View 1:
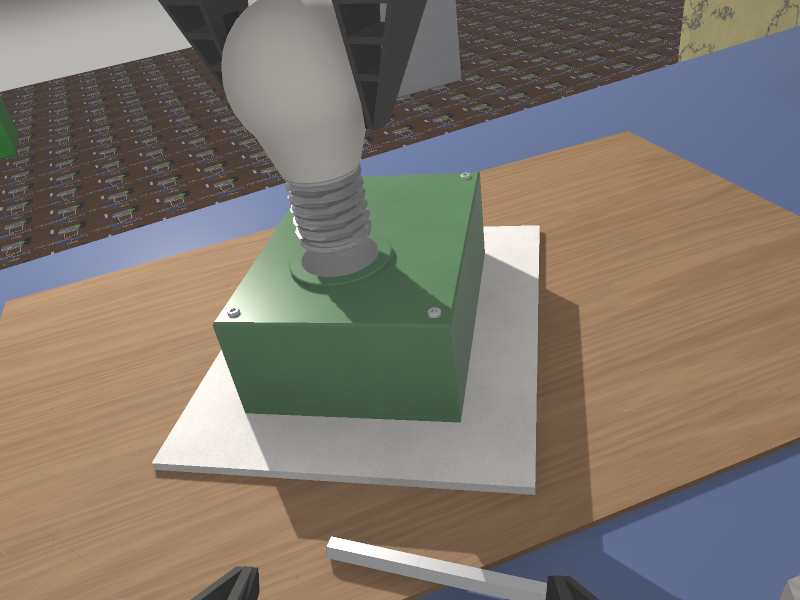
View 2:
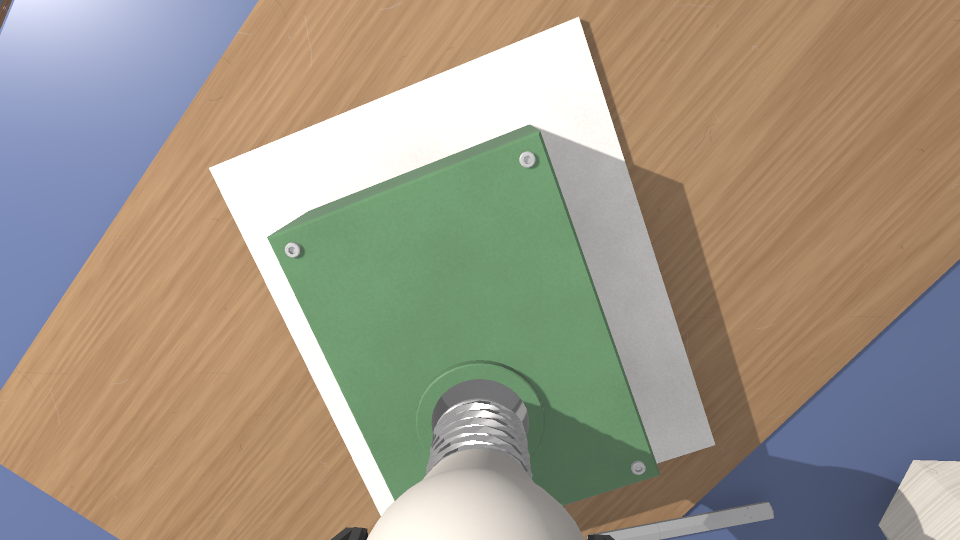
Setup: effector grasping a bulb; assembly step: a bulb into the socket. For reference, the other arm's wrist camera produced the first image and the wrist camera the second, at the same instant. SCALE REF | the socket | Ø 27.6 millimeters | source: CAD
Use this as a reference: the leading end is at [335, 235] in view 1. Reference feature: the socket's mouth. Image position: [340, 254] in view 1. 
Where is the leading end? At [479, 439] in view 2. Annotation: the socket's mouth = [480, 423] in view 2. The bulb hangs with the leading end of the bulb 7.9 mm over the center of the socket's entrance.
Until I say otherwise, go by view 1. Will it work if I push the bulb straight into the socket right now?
Yes. It's lined up and straight, so guide it straight in.
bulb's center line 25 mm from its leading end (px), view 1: [321, 167]
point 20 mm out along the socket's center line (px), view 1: [329, 203]
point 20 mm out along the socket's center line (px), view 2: [479, 464]
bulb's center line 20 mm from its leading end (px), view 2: [478, 483]
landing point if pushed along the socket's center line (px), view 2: [479, 424]
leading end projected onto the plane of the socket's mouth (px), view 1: [339, 255]
